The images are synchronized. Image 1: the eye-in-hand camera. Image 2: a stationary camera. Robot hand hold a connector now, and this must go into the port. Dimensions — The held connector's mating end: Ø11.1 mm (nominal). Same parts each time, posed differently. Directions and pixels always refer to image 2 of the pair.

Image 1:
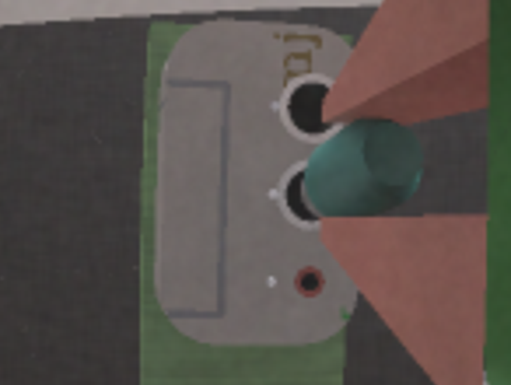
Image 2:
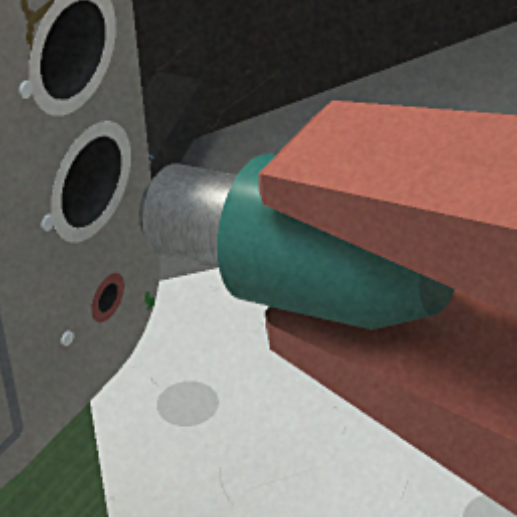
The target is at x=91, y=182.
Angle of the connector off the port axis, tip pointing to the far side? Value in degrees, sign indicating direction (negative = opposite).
4
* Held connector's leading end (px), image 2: x=157, y=207

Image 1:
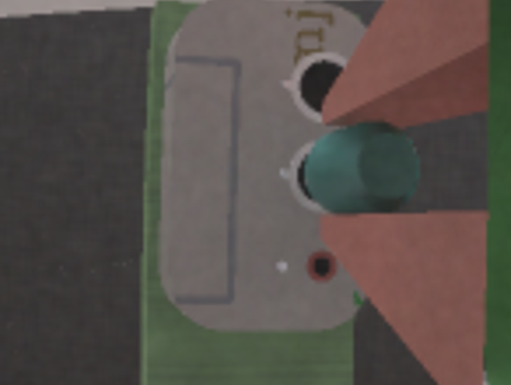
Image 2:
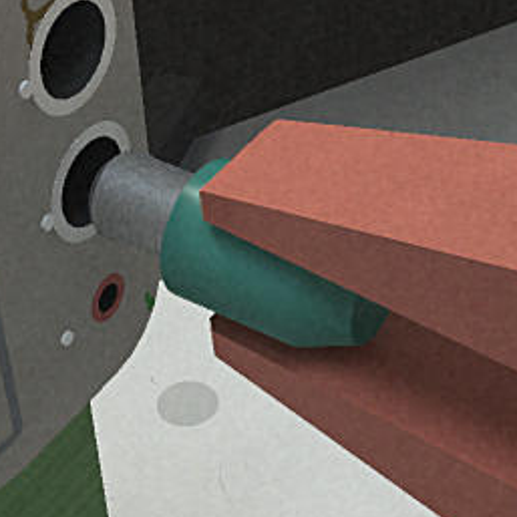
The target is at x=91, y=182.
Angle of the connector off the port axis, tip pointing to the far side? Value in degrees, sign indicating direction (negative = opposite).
0
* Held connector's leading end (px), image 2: x=108, y=189

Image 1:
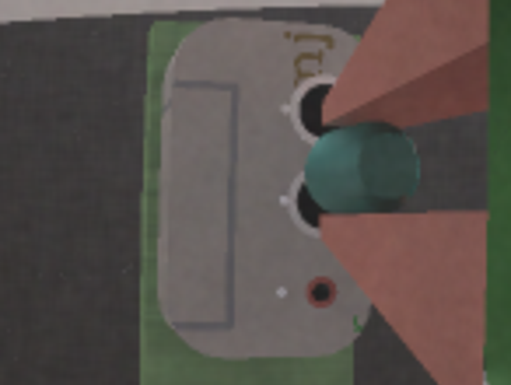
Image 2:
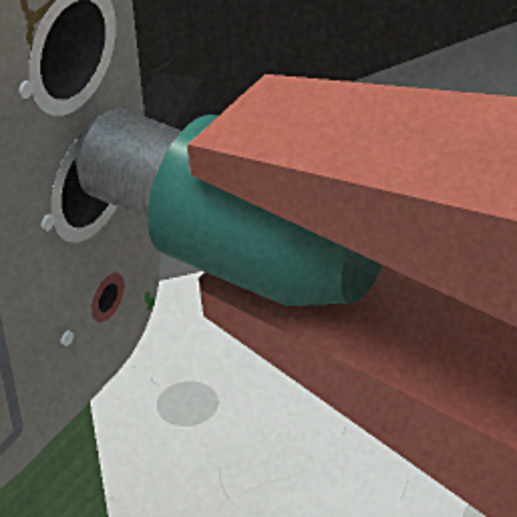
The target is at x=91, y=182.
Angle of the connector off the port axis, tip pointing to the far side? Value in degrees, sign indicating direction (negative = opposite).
0
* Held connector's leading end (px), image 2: x=96, y=147

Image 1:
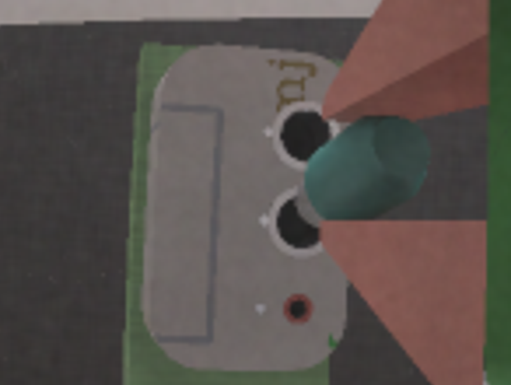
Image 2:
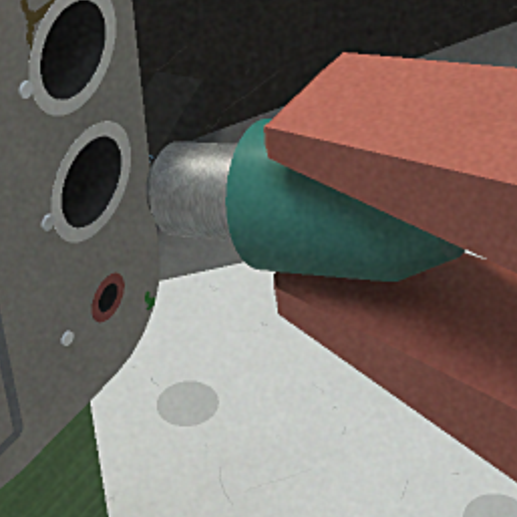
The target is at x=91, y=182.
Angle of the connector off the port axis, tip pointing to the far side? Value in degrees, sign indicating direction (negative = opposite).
6
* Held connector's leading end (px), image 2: x=164, y=188

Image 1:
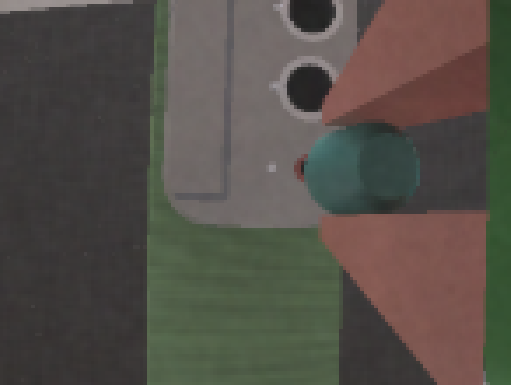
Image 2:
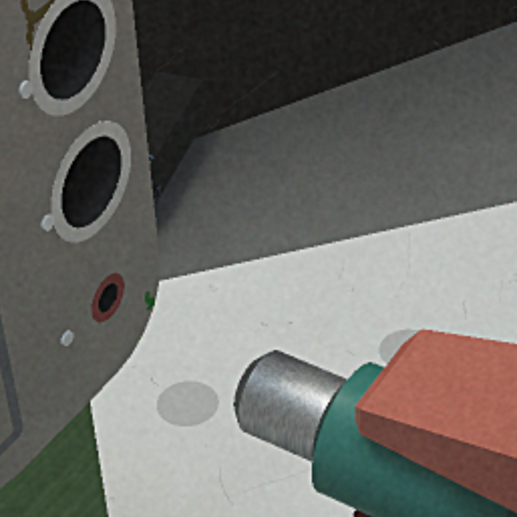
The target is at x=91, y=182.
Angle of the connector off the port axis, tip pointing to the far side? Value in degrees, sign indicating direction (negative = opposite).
-2
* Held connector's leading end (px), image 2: x=250, y=386
